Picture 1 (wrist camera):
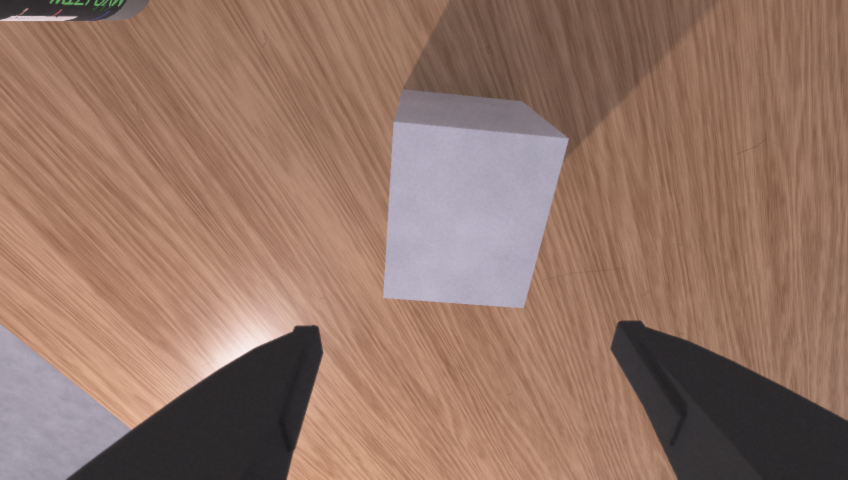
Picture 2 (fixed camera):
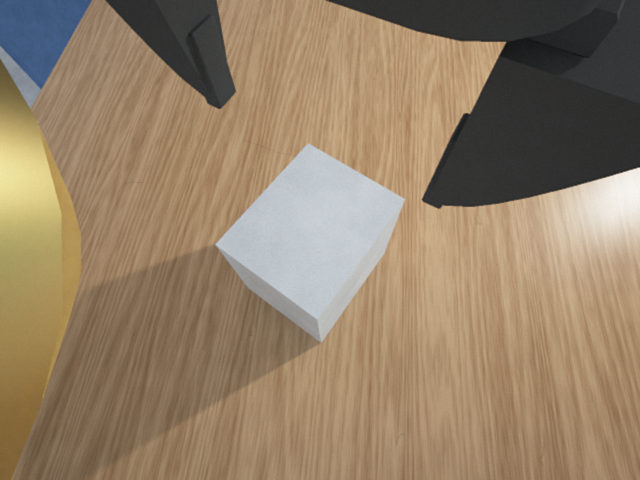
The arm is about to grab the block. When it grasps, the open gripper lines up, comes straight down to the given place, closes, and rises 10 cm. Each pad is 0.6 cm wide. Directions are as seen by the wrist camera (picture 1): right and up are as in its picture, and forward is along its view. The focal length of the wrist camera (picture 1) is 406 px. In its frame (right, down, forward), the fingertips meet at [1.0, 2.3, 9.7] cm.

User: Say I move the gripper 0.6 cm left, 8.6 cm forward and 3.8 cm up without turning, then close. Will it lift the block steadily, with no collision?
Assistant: No.

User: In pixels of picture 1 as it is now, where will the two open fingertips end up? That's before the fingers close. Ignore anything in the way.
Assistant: [355, 207] and [511, 205]
